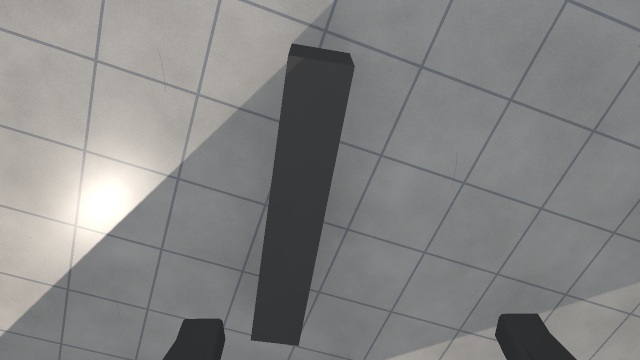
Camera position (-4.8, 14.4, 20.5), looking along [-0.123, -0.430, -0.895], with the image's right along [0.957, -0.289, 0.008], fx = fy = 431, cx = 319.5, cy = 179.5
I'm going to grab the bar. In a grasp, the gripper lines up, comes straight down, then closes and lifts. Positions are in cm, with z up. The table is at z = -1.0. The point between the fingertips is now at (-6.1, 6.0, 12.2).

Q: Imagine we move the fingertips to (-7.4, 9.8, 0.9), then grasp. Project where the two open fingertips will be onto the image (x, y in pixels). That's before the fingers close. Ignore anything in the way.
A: (213, 90) and (367, 88)

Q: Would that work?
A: Yes.
